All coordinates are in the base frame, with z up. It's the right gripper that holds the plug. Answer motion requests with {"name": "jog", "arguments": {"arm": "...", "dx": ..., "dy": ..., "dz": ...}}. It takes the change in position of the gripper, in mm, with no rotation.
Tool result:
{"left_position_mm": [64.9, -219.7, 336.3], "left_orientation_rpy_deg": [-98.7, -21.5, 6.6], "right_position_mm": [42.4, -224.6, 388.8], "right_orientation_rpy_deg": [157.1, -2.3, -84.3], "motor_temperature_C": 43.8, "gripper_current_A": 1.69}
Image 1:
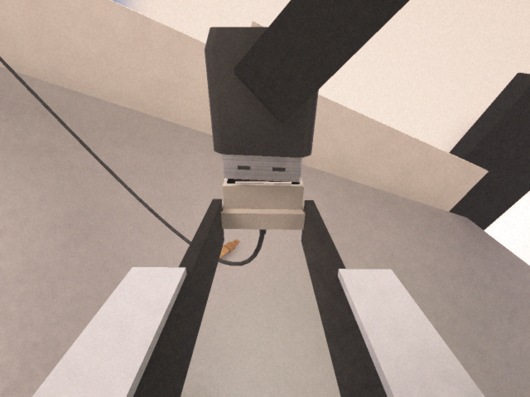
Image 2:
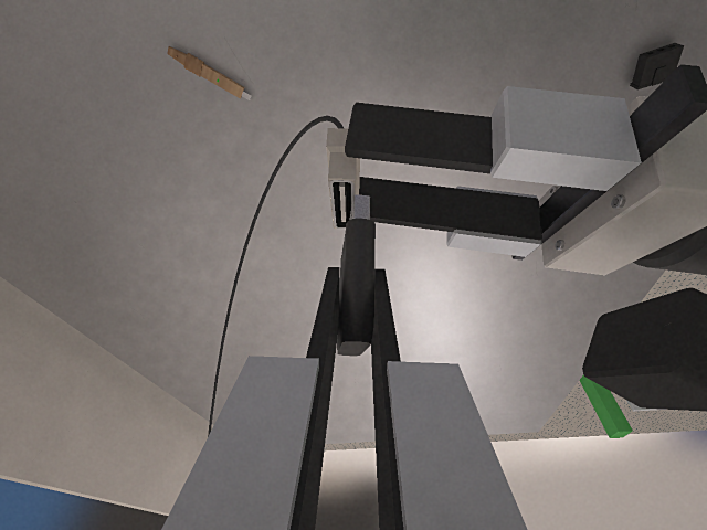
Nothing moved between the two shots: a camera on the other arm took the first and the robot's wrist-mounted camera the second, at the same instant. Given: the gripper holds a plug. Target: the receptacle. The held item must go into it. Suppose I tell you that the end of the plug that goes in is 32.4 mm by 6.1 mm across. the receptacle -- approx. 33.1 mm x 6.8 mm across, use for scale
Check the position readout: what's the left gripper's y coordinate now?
-219.7

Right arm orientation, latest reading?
[157.1, -2.3, -84.3]

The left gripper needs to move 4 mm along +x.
{"name": "jog", "arguments": {"arm": "left", "dx": 4.0, "dy": 0.0, "dz": 0.0}}
